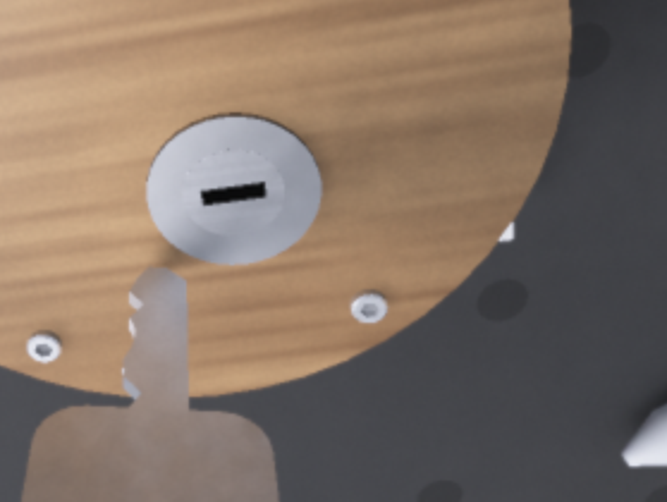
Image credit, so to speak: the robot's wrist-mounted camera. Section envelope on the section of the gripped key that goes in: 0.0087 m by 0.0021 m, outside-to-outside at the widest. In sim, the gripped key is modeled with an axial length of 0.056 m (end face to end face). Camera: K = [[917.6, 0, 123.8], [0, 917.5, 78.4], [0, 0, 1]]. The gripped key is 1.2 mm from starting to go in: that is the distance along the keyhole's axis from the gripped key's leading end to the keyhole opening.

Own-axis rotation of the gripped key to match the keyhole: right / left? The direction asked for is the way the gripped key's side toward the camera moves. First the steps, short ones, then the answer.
Across its tip, its midline runs from [148, 272] to [165, 273]
Matched to the keyhole, that would run from [148, 274] to [165, 271]
So it's rolled about 12° right
Answer: left

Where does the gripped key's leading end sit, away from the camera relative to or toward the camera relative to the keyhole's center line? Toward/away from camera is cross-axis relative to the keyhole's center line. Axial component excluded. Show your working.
Tip at [157, 272], keyhole at [233, 193]
Gap along the axis ≈ 1.2 mm
Pushed straight in, it lands at [157, 267]
Its miss has a component of 72.5 px away from the camera
Scale that way ≈ 5.63 px/mm
Offset = 72.5 / 5.63 = 12.9 mm
Answer: away
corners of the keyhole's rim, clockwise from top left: [199, 190], [264, 181], [267, 197], [202, 206]
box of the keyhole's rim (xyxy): [199, 181, 267, 206]
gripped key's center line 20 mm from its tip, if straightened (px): [154, 368]
